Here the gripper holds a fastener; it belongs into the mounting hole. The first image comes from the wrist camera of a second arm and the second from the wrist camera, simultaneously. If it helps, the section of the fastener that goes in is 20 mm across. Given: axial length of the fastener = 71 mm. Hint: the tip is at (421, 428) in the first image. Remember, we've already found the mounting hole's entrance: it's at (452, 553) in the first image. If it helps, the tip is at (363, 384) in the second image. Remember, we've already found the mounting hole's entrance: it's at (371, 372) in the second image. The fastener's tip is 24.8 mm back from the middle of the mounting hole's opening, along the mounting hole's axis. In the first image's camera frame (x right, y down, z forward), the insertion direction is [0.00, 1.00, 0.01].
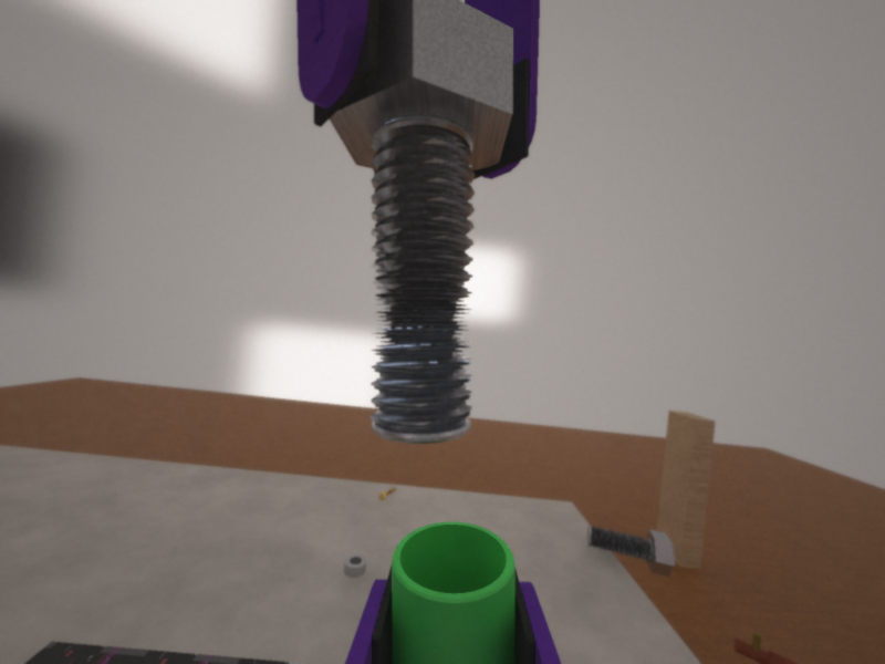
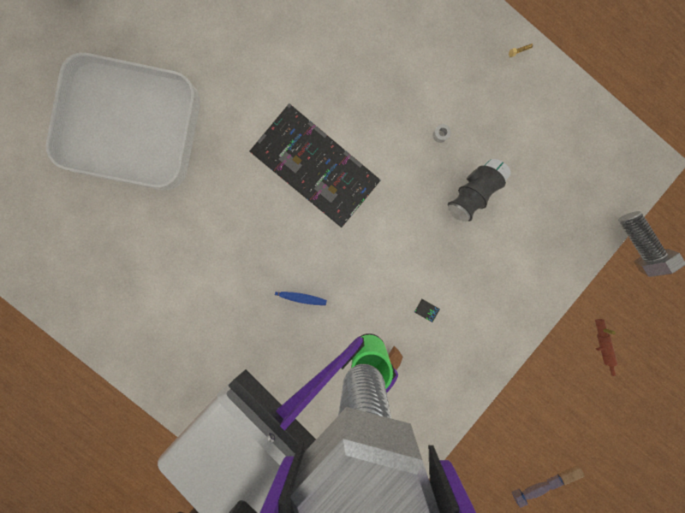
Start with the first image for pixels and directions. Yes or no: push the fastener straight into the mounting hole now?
No. Shift the fastener 6.1 mm to the right. Then slide it straight in.
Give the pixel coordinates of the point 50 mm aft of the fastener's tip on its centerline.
(423, 171)
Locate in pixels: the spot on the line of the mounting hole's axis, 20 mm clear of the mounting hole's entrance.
(452, 452)
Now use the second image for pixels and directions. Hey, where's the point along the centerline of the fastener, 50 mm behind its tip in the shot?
(365, 457)
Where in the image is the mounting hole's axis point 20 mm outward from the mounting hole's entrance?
(373, 388)
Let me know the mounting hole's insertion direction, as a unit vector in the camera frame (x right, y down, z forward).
[0.07, 0.05, 1.00]
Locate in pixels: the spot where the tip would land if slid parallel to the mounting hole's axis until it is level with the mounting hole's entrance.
(363, 365)
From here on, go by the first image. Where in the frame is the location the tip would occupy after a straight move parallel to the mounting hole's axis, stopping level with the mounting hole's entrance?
(422, 554)
